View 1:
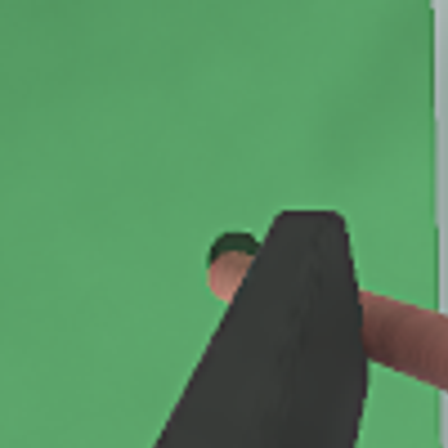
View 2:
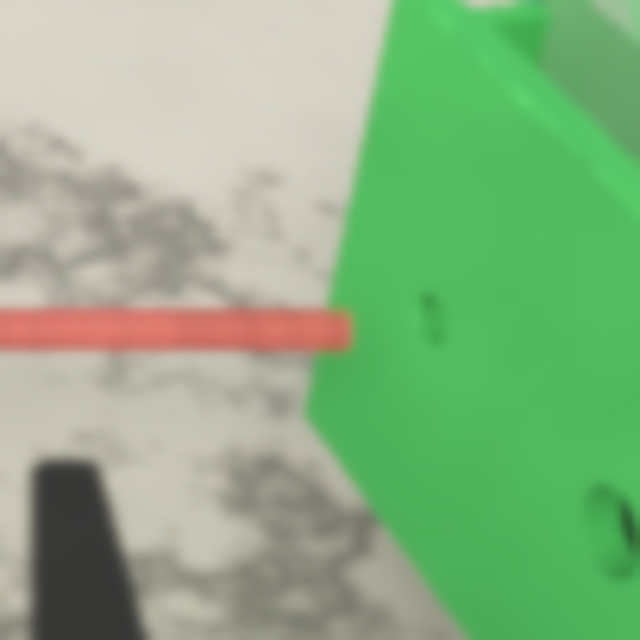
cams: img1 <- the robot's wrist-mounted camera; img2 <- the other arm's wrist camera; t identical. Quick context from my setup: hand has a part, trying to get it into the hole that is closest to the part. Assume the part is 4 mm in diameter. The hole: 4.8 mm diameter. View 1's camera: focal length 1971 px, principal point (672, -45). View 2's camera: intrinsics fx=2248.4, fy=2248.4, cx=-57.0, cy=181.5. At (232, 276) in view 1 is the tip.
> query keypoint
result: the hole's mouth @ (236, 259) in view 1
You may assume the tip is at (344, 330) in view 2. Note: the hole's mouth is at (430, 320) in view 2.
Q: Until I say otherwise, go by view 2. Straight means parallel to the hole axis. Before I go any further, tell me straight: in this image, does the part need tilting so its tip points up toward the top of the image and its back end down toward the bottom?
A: Yes

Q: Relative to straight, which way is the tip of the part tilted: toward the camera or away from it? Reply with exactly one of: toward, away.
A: toward

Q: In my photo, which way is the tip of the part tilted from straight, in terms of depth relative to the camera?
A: Toward the camera
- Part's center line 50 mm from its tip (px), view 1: (422, 344)
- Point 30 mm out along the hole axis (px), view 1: (222, 292)
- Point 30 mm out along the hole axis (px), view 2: (138, 373)
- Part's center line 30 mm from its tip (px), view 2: (22, 329)
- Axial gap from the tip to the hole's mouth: 9.3 mm
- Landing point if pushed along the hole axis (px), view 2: (432, 315)
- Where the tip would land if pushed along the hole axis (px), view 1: (236, 266)
